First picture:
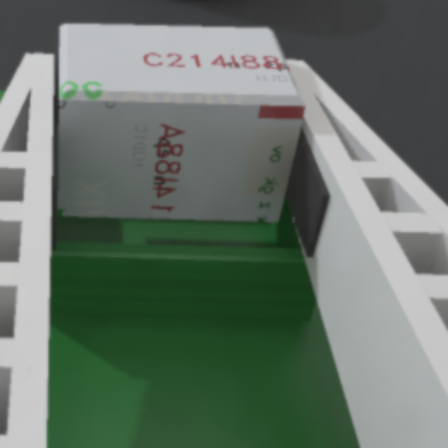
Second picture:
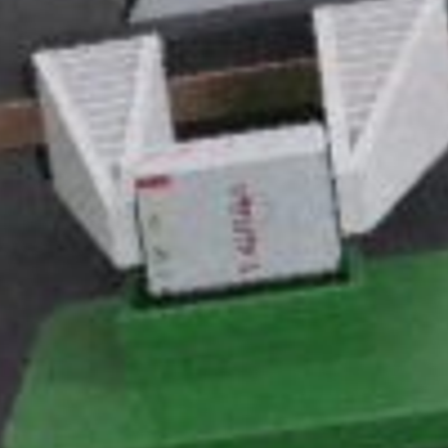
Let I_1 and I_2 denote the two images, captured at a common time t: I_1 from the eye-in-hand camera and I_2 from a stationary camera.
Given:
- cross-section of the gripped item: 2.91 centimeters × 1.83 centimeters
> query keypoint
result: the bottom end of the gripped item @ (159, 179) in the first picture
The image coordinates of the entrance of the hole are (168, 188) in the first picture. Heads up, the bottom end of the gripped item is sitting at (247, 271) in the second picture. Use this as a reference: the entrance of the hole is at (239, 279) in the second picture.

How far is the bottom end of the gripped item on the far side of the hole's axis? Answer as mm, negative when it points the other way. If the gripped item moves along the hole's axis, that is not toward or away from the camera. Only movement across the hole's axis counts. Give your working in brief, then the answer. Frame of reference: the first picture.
The first picture: bottom at (159, 179), hole at (168, 188)
The second picture: bottom at (247, 271), hole at (239, 279)
Let g be the gap along the axis, d the offset away from the first picture's camera, and s the offset to the right in the first picture
s ≈ -1.5 mm
In the first picture it looks 1.1 mm out along the axis: 0.77 g + 0.63 d + 0.01 s = 1.1
In the second picture it looks 1.1 mm out along the axis: 0.97 g - 0.24 d + 0.06 s = 1.1
Solving: g = 1.3 mm, d = 0.2 mm
So: 0.2
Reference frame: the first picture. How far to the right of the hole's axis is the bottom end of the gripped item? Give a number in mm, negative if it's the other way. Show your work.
Bottom at (159, 179), hole at (168, 188)
Gap along the axis ≈ 1.2 mm
Pushed straight in, it lands at (158, 186)
Its miss has a component of 10.4 px to the left
Scale that way ≈ 7.15 px/mm
Offset = 10.4 / 7.15 = 1.5 mm
So: -1.5
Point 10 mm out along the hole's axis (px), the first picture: (176, 131)
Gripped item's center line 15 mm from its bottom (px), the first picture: (170, 90)
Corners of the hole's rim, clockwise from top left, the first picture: (51, 137), (270, 143), (307, 249), (49, 241)
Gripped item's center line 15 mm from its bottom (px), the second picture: (233, 178)
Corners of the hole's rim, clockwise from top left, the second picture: (137, 276), (345, 247), (349, 282), (130, 312)
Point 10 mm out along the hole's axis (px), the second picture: (230, 217)
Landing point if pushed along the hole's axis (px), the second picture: (248, 278)
